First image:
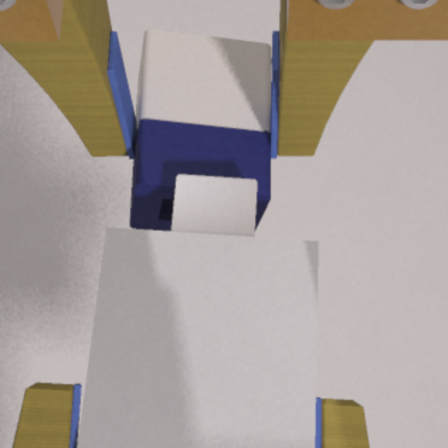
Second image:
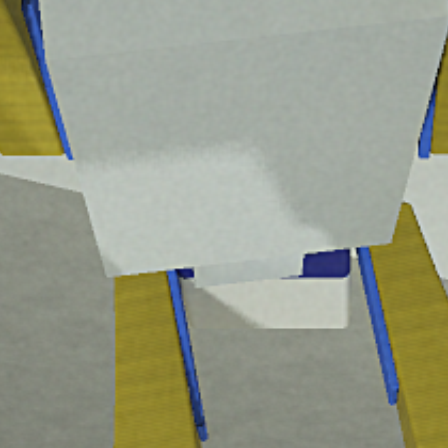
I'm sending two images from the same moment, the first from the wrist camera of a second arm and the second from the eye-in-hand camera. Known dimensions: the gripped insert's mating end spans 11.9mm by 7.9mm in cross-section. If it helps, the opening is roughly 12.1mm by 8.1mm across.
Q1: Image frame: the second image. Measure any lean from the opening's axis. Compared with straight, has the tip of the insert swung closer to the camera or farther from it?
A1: farther
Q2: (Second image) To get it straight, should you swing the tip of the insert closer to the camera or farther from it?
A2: closer
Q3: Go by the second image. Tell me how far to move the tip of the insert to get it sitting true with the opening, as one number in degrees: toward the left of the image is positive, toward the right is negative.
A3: -3°
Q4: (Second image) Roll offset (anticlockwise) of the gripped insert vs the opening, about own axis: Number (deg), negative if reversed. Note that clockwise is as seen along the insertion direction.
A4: 8
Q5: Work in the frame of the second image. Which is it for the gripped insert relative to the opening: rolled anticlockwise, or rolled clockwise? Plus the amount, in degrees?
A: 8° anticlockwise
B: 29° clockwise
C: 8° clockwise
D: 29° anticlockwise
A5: A
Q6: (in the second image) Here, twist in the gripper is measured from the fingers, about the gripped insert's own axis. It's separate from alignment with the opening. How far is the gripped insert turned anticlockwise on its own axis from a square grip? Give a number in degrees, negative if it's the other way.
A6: 8
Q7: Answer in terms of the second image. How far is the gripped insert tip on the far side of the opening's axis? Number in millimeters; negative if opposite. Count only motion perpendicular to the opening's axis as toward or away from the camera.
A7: -9.9
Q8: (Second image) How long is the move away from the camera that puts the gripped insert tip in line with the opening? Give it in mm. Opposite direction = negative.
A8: 9.9
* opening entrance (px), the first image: (197, 213)
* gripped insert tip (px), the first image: (216, 190)
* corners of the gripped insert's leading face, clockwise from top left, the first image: (179, 174), (255, 179), (252, 205), (180, 201)
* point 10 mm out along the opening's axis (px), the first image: (195, 270)
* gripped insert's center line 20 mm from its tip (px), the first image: (207, 310)
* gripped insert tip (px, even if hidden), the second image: (244, 250)
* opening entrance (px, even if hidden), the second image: (259, 171)
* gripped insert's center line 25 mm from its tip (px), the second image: (243, 167)
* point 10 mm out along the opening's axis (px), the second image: (255, 129)
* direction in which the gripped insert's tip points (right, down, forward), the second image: [-0.04, 0.23, 0.97]
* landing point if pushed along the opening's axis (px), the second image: (244, 252)
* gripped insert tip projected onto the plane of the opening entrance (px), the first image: (216, 185)
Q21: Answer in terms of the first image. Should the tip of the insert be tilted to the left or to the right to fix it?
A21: The tip should be tilted to the left.
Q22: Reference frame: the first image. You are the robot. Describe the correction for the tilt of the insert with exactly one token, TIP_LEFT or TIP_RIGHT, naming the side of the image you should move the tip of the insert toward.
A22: TIP_LEFT
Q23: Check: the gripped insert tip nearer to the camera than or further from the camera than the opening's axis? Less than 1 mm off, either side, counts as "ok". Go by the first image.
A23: nearer
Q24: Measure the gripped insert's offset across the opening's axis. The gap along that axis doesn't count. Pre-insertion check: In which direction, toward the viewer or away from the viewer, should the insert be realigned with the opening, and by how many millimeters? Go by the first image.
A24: Away from the viewer, 9.9 mm
